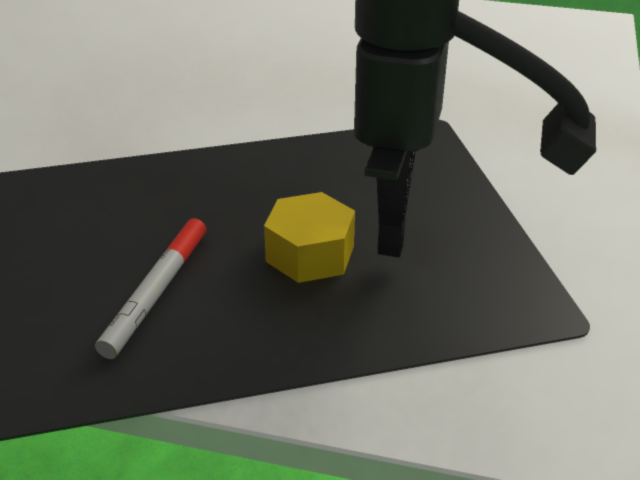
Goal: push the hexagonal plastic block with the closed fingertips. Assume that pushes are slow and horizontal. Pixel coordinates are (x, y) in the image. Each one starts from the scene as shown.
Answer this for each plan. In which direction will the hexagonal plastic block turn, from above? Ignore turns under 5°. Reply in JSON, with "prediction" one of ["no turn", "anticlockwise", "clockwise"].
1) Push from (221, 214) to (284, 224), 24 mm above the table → {"prediction": "no turn"}
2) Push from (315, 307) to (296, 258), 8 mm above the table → {"prediction": "clockwise"}
